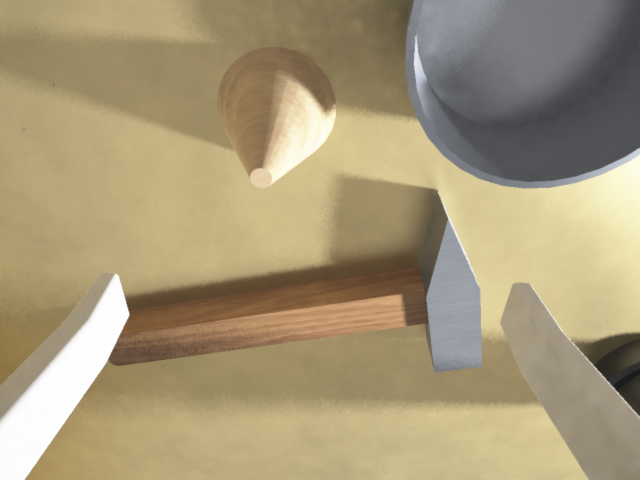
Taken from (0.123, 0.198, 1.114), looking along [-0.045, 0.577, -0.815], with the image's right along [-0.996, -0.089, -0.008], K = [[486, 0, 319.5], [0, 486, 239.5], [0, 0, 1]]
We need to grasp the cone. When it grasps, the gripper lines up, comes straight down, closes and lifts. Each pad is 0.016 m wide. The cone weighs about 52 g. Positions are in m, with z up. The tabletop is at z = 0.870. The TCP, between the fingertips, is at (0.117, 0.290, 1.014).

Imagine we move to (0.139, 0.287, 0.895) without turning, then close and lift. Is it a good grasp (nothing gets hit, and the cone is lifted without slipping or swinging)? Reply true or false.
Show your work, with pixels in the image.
Open fingertips: (160, 118) and (385, 123)
Their height above the table: 0.025 m
Way in: clear.
The fingers overlap it by 0.051 m from their tips.
Width at the pads: 0.043 m
Once gripped, the pads press on it about 20° from head-on.
Weight: about 52 g
Center of mass: (273, 125), 0.003 m horizontally from the middle of where it's gripped
The pads can hold that.
Answer: true

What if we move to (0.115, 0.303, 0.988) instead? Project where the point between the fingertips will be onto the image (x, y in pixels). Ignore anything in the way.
(316, 277)

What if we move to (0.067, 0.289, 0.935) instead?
(438, 178)

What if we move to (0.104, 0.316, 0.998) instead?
(346, 328)

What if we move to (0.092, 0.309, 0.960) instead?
(375, 247)

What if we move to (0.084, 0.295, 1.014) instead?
(426, 321)

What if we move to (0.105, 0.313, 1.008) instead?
(345, 346)

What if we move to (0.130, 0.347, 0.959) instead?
(276, 310)
